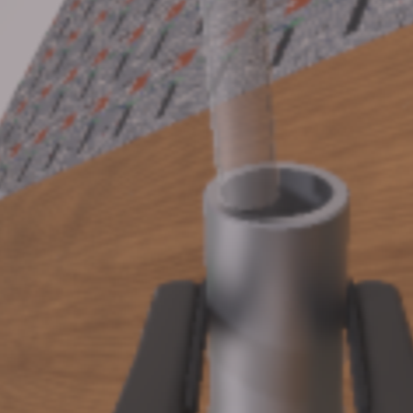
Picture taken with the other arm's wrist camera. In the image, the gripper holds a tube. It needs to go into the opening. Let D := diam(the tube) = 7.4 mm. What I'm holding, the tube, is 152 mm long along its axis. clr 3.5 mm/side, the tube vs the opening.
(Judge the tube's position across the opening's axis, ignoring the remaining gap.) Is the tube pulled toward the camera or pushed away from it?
pulled
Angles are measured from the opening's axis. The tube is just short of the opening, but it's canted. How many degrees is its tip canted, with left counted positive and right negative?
-4°
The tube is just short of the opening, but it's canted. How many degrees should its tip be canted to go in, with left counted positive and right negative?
+4°
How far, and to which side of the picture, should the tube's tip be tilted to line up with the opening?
4° to the left
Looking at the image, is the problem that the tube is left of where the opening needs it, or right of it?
It's left of it.
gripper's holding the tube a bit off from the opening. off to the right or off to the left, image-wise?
to the left
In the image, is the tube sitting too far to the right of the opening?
No
